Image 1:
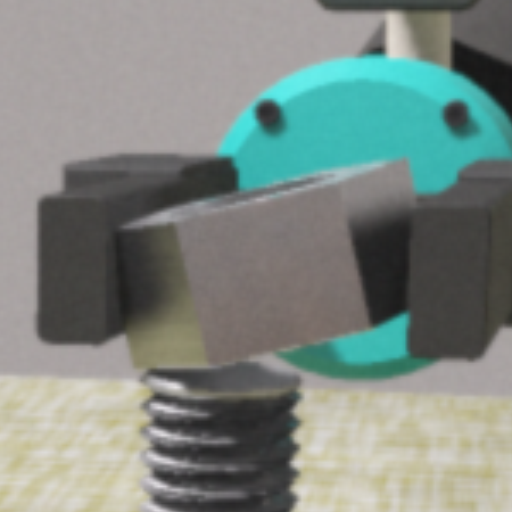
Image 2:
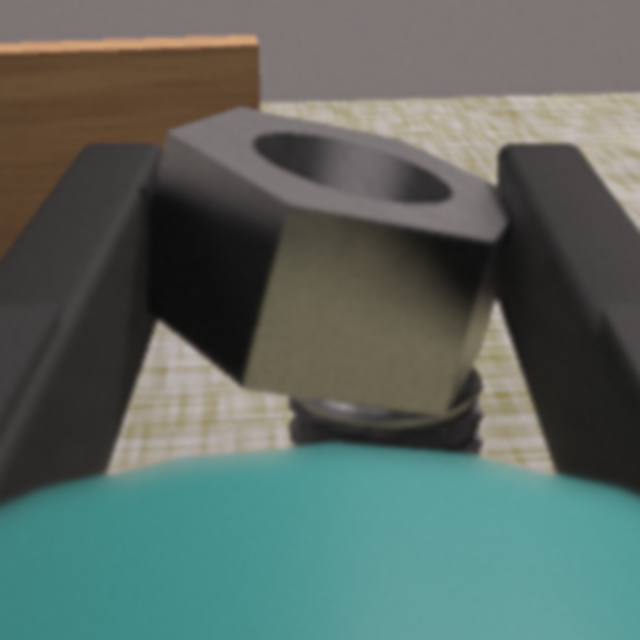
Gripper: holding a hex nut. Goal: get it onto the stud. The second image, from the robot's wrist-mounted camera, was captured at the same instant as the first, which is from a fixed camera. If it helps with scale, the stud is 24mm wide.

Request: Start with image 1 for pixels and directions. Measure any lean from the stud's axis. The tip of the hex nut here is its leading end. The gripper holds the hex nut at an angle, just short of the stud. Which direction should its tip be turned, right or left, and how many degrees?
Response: Left, 15 degrees
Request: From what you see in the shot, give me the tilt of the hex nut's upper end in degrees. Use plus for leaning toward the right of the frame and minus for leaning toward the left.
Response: -15°
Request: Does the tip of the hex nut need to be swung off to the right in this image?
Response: No.
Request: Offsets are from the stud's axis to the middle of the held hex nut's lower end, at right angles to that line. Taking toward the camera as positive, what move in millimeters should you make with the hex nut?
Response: -1.2 mm
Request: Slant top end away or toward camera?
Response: toward
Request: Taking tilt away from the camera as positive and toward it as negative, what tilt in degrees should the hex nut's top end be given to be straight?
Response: -3°
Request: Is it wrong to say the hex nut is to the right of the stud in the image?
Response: No
